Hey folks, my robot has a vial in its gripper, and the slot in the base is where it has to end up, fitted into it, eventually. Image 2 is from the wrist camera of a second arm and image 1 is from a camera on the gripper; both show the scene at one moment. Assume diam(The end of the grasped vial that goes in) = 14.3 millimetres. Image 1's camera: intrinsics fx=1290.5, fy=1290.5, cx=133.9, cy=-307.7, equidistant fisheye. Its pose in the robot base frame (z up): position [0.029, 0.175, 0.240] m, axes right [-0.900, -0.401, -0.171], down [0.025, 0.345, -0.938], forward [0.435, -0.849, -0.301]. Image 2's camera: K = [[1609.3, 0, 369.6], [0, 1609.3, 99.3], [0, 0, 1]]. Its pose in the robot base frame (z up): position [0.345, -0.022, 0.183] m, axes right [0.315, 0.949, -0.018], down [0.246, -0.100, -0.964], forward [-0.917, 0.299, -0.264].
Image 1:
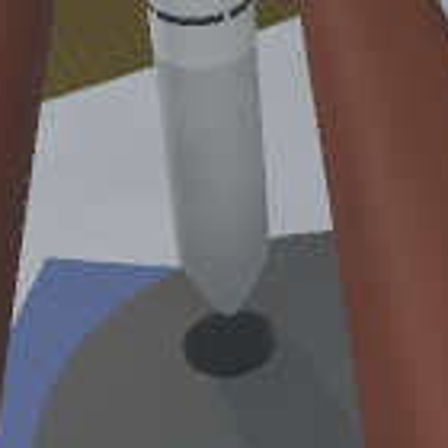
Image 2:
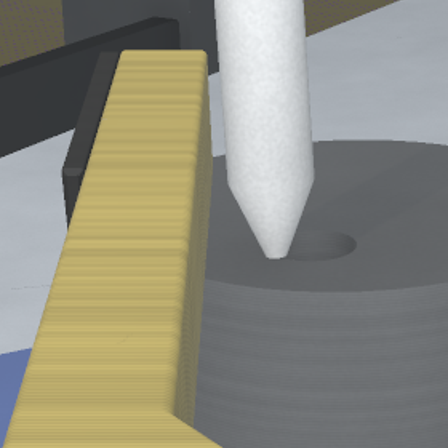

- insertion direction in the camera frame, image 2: [0.02, 0.96, 0.26]
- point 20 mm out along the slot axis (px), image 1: x=212, y=253
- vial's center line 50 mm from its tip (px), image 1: x=206, y=61
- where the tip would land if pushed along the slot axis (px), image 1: x=229, y=308

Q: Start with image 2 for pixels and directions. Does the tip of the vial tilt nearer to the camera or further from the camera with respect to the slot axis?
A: nearer

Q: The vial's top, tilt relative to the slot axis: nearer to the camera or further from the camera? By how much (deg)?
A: further, 3.6 degrees
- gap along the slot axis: 0.3 mm
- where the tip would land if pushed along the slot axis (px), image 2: x=276, y=256
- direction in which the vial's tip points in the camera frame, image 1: [0.10, 0.94, 0.32]

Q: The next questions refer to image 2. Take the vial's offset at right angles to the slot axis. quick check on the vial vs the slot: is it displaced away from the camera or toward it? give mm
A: toward the camera, 4.7 mm

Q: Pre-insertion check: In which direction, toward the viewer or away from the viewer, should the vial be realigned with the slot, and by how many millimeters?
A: Away from the viewer, 4.7 mm
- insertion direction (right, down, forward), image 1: [0.17, 0.94, 0.30]
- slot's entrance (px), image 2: x=313, y=245
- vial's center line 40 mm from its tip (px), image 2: x=260, y=18

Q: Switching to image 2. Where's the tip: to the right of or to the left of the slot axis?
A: left
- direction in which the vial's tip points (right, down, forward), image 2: [0.05, 0.98, 0.20]
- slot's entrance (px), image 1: x=230, y=342
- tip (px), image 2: x=276, y=255
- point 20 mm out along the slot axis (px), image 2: x=309, y=132
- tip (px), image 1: x=228, y=307
